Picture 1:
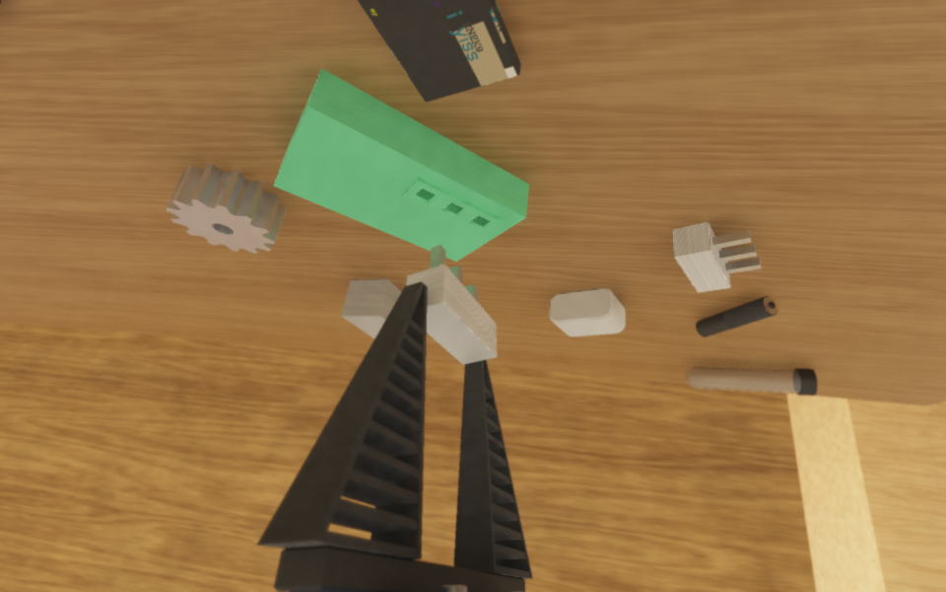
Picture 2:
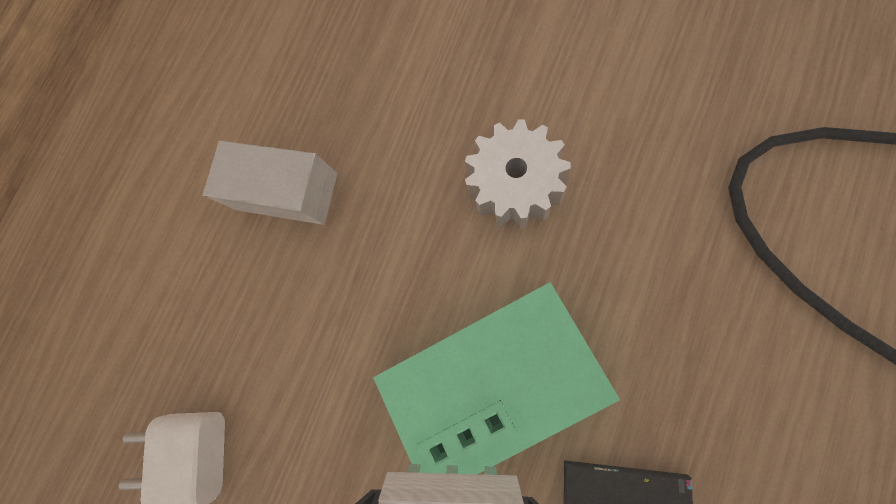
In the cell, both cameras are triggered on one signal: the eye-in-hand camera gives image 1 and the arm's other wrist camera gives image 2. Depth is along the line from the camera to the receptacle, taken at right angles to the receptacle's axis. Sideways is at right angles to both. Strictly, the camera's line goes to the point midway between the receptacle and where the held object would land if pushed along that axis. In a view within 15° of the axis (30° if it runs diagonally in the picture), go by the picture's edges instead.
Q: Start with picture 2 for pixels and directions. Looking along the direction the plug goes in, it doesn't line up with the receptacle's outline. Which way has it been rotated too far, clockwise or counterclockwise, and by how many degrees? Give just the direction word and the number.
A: clockwise 30

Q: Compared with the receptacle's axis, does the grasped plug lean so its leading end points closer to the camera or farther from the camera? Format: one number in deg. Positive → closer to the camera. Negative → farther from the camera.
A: +8

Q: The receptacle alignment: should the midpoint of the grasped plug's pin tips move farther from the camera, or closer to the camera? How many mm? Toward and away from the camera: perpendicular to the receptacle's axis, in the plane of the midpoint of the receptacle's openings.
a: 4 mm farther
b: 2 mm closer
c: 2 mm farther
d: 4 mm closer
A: d

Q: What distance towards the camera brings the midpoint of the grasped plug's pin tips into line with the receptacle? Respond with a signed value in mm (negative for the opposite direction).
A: +4
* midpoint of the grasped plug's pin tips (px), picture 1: (455, 269)
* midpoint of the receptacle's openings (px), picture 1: (453, 210)
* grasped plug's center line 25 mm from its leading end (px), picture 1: (454, 332)
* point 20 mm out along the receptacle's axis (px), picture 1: (445, 258)
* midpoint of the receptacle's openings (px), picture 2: (465, 438)
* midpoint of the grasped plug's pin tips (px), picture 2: (452, 470)
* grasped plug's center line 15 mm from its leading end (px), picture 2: (451, 500)
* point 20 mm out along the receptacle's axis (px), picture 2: (459, 454)
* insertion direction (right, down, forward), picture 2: [0.15, 0.19, 0.97]
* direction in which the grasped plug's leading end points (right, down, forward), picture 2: [0.03, -0.02, 1.00]
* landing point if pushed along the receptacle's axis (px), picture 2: (461, 449)
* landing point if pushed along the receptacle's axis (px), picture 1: (465, 210)
